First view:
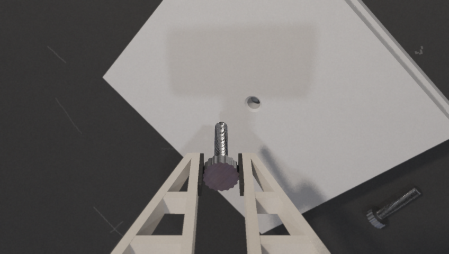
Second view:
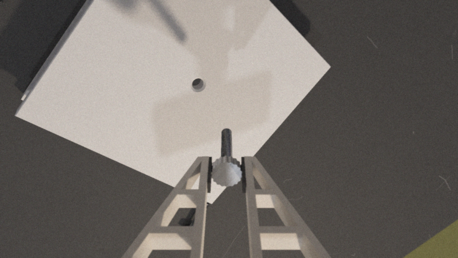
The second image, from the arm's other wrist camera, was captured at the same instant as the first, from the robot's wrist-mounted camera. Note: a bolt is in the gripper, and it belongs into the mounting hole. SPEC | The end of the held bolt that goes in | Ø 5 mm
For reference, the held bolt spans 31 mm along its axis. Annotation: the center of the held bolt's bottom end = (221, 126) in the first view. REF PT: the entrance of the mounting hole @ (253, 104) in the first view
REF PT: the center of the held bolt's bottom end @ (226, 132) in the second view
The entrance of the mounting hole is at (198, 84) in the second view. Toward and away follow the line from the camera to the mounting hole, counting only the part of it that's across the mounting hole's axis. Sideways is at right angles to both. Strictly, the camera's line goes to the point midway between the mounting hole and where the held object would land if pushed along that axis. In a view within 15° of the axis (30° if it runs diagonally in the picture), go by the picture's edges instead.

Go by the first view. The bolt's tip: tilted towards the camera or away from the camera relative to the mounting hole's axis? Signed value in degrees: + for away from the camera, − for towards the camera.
10
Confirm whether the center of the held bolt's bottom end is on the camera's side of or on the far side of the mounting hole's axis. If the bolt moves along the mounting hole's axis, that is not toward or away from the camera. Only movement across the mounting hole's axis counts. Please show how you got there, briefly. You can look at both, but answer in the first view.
The first view: tip at (221, 126), mounting hole at (253, 104)
The second view: tip at (226, 132), mounting hole at (198, 84)
Let g be the gap along the axis, d the offset away from the first view's camera, and s the offset to the right in the first view
s ≈ -6.1 mm
In the first view it looks 14.1 mm out along the axis: 0.52 g + 0.85 d + 0.03 s = 14.1
In the second view it looks 25.2 mm out along the axis: 0.45 g - 0.46 d - 0.76 s = 25.2
Solving: g = 38.7 mm, d = -6.9 mm
=> Camera's side
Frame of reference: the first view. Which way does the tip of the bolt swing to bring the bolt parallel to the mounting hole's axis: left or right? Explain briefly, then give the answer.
Tip at (221, 126)
30 mm back along its center line: (221, 174)
If it were straight, that would be at (189, 171)
The difference has a component of 27.9 px right
At about 3.04 px/mm, that's 27.9 / 3.04 = 9.2 mm
Its rear end leans asin(9.2 / 30) = 18° that way, so its tip points left
=> Right
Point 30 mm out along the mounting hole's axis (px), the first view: (233, 135)
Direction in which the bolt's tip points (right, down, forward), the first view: [0.00, -0.51, 0.86]
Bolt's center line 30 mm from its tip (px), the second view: (226, 172)
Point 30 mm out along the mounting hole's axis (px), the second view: (216, 108)
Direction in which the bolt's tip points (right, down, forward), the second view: [0.00, -0.51, 0.86]
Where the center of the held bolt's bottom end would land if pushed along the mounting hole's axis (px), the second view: (202, 99)
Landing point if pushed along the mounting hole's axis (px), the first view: (249, 86)
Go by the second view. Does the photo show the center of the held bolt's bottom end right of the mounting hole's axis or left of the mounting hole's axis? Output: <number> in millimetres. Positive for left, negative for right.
-2.2
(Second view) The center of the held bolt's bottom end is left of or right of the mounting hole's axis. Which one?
Right
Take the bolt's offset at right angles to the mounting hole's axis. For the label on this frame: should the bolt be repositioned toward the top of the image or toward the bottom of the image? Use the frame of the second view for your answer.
Top
